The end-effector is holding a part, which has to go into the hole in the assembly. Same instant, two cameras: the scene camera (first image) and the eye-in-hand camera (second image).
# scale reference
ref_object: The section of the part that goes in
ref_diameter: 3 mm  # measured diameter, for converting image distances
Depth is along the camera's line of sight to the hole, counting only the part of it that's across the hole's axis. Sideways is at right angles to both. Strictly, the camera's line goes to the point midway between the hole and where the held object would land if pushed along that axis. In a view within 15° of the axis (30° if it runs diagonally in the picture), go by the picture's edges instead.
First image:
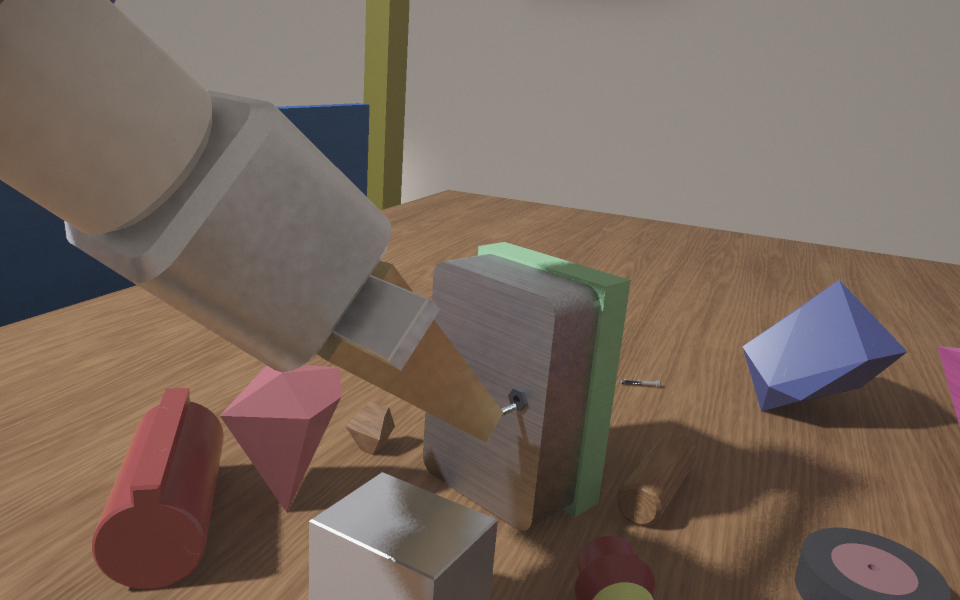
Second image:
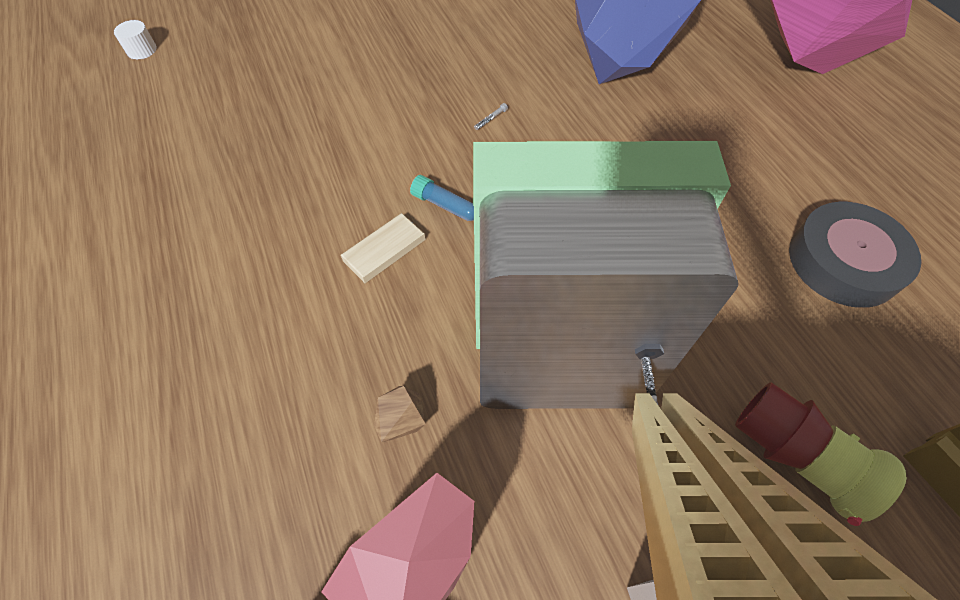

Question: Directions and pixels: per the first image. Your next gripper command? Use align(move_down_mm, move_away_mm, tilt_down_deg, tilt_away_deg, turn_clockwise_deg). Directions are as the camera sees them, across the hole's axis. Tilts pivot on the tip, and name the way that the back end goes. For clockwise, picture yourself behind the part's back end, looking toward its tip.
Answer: align(-2.4, -2.5, 0, 0, 0)
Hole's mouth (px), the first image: (516, 399)
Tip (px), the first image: (514, 407)
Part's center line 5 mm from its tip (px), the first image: (505, 410)
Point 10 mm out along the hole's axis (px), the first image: (499, 406)
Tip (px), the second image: (645, 358)
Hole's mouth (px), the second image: (649, 354)
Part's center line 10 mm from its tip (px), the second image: (650, 387)
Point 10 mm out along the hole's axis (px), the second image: (654, 382)
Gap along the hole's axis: 0.2 mm
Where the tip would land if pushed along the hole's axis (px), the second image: (645, 358)
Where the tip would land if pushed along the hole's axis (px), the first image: (514, 406)
